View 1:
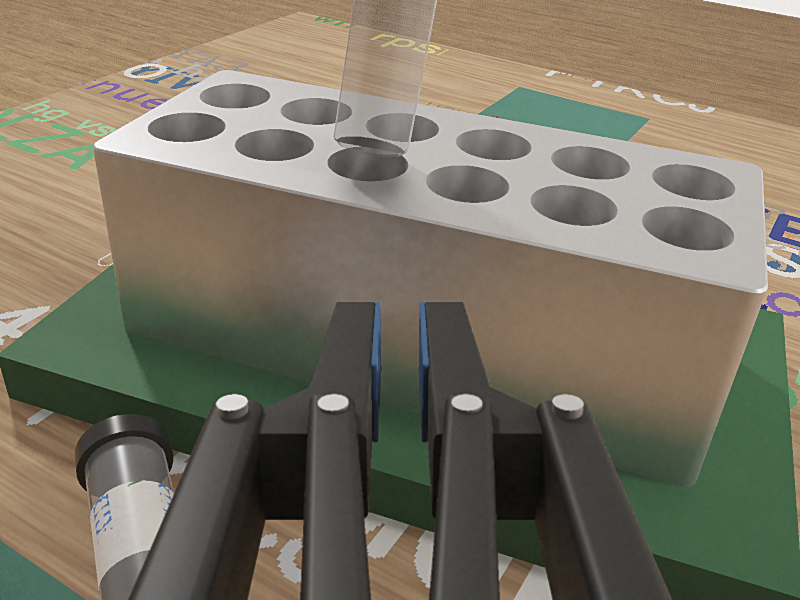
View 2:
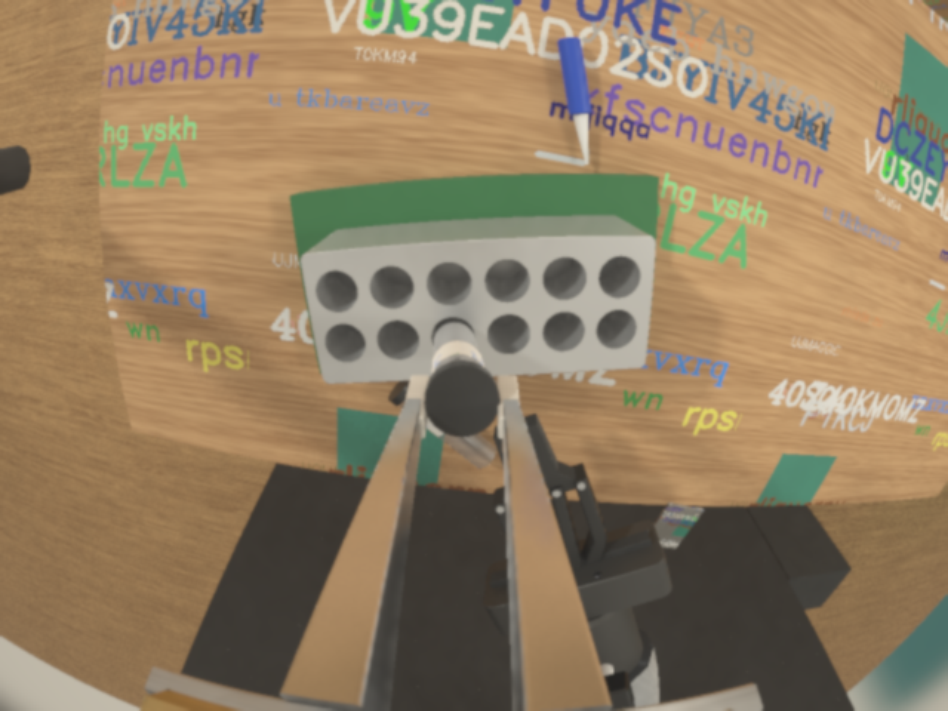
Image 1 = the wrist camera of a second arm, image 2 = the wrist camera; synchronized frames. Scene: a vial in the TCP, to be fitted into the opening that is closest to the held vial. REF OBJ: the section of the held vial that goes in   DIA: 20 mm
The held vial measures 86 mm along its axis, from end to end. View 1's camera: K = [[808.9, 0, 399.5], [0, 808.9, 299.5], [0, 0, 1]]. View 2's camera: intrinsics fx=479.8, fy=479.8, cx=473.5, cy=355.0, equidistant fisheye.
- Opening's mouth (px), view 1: (367, 163)
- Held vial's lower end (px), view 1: (370, 146)
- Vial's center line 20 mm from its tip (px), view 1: (383, 69)
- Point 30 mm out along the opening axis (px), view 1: (371, 50)
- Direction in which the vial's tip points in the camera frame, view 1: [-0.18, 0.89, 0.42]
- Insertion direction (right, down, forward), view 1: [-0.05, 0.82, 0.56]
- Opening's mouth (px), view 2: (453, 337)
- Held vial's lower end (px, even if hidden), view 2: (454, 342)
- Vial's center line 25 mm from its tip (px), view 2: (456, 354)
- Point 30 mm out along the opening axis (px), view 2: (451, 364)
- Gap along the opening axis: 5.1 mm
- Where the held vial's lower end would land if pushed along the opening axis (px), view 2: (454, 338)
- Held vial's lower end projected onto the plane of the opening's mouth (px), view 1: (370, 164)
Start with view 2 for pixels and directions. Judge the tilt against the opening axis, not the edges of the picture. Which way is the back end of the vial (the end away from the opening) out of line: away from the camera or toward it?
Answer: Toward it
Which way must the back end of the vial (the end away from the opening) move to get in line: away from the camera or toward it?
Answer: Away from the camera
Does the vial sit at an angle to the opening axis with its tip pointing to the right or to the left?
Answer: Left
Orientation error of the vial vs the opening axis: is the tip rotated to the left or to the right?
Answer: Left
